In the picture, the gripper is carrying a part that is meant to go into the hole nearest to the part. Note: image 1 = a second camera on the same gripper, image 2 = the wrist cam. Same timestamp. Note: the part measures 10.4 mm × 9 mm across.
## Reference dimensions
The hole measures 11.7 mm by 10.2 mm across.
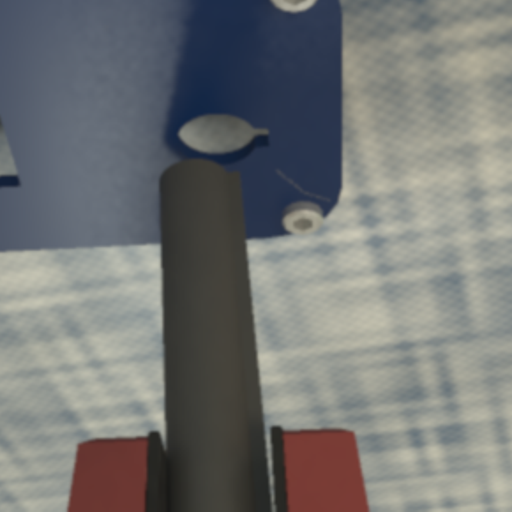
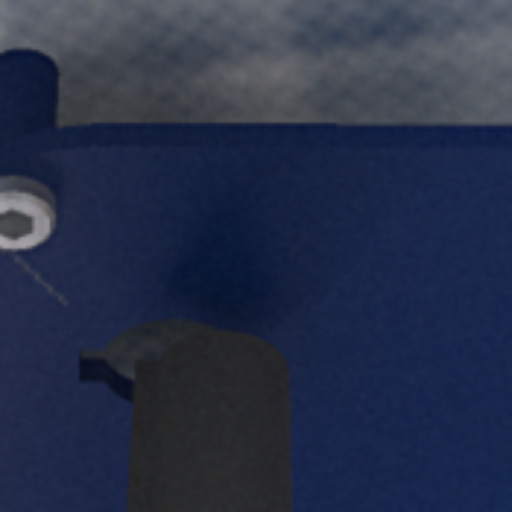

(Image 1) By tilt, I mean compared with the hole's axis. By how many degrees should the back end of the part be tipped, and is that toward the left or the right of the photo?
3°, toward the left.
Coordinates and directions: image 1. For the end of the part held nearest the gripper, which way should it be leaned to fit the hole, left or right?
left
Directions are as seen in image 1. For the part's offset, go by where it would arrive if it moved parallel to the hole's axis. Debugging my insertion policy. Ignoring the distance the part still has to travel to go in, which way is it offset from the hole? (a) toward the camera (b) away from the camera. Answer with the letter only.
b
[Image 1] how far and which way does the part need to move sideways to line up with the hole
3 mm right
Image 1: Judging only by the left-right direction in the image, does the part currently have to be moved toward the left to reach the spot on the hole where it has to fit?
No
